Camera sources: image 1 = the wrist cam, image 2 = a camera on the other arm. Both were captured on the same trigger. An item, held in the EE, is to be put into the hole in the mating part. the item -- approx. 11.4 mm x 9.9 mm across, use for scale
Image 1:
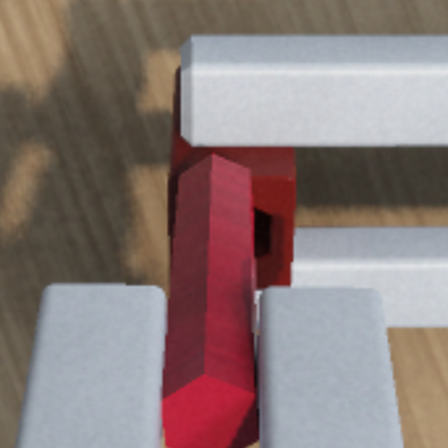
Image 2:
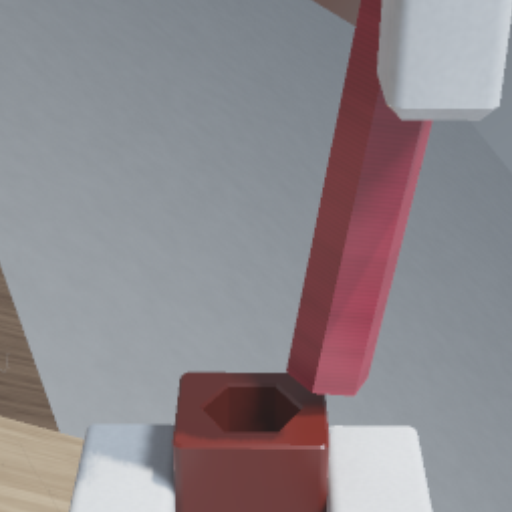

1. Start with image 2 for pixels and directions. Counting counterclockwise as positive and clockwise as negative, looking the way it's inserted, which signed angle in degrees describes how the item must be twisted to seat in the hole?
-7°

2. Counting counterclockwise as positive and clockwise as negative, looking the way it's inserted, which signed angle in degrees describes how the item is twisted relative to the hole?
7°

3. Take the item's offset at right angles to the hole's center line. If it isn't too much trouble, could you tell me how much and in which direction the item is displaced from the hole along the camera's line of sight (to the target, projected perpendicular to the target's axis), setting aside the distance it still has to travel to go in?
2.6 mm away from the camera

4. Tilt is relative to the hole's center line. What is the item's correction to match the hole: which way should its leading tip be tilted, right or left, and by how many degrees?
Right, 9 degrees

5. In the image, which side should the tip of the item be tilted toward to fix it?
Right

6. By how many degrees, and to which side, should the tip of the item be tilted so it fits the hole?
9° to the right

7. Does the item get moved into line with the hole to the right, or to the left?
left

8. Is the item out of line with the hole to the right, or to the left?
right

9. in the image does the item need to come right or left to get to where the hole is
left
